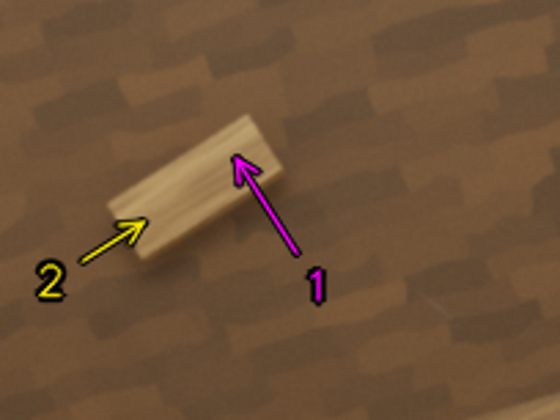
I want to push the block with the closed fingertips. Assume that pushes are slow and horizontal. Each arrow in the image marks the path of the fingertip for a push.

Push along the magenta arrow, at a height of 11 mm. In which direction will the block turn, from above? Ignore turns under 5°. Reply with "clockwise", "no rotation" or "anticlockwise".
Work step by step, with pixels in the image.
The push goes from (296, 253) to (236, 159).
In the image, it goes mostly up.
The center of mass is at (197, 188).
The push's line passes right of the center of mass.
Pushing up, right of the center of mass, turns it counterclockwise.
Answer: anticlockwise
